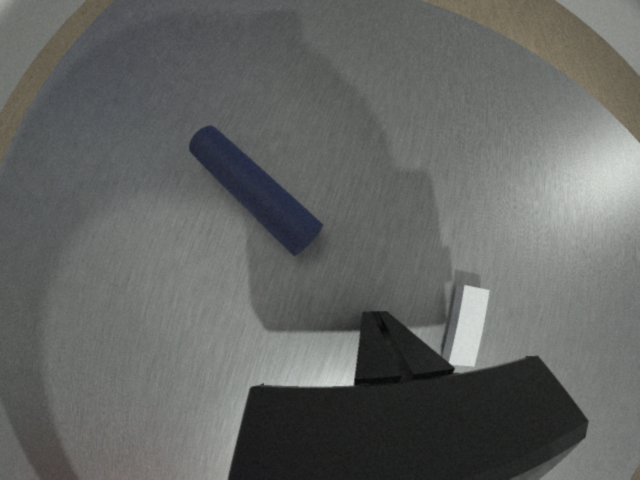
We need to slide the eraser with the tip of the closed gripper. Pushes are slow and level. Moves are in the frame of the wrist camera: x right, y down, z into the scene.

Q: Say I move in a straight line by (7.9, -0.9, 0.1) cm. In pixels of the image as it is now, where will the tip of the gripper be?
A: (484, 295)

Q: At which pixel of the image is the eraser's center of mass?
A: (466, 326)

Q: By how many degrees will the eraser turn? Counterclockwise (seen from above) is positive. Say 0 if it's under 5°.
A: -50

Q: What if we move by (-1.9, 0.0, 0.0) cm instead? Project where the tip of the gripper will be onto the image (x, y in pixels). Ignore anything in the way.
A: (341, 319)

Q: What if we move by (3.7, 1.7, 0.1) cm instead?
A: (428, 338)
